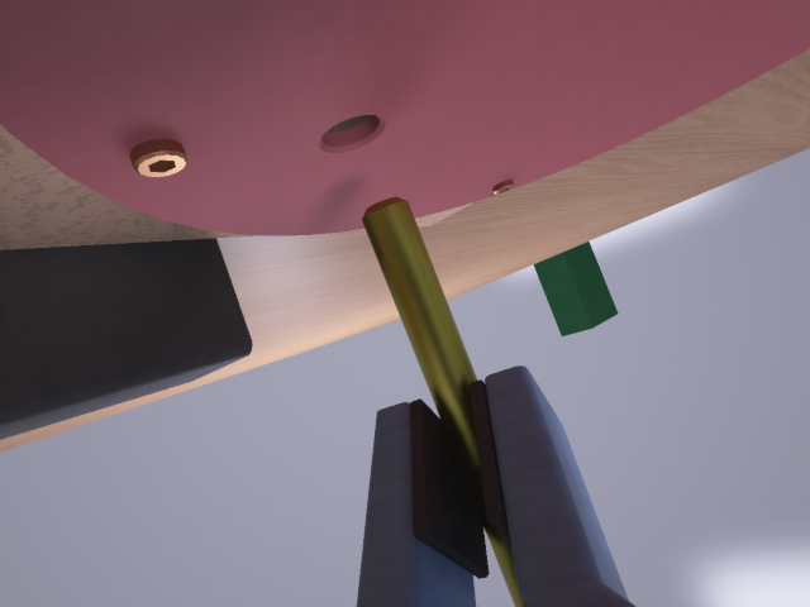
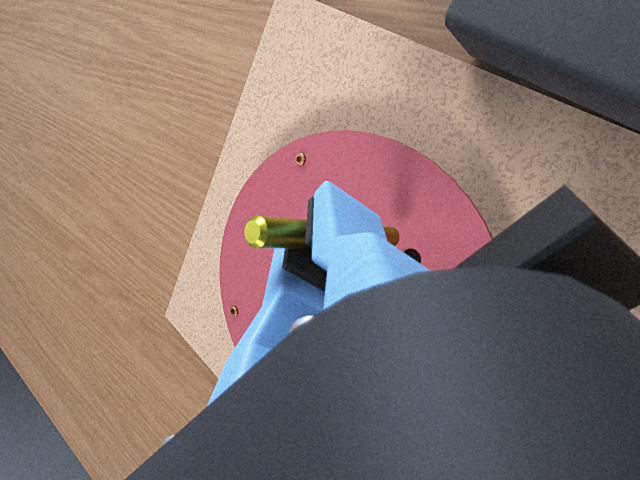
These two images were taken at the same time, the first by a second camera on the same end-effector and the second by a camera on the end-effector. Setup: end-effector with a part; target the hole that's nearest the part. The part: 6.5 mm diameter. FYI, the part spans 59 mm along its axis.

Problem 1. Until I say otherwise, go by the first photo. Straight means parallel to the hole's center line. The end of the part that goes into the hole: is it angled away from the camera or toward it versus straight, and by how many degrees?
Toward the camera, 7°
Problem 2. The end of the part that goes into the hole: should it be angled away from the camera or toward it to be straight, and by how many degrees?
Away from the camera, 7°
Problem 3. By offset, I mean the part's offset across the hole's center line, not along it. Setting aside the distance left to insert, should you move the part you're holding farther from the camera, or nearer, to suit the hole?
Nearer
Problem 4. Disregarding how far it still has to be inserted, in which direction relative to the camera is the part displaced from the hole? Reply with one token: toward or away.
away
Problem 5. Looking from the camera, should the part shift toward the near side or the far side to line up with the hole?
Near side
